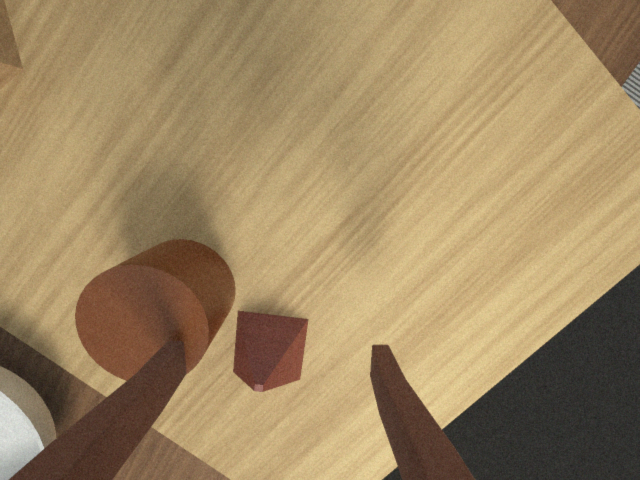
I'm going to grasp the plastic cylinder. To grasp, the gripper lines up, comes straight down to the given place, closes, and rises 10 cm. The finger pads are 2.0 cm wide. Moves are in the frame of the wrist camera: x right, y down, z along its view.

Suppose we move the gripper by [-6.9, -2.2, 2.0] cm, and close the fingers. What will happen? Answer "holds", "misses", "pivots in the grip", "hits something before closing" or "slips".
holds
